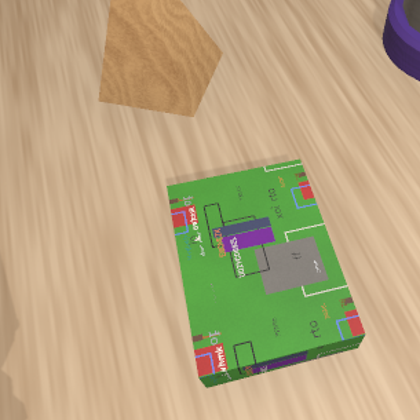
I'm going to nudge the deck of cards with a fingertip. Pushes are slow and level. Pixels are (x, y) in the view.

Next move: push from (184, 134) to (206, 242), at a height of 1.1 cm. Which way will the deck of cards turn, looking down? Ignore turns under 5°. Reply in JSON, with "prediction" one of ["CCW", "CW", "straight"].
{"prediction": "CCW"}
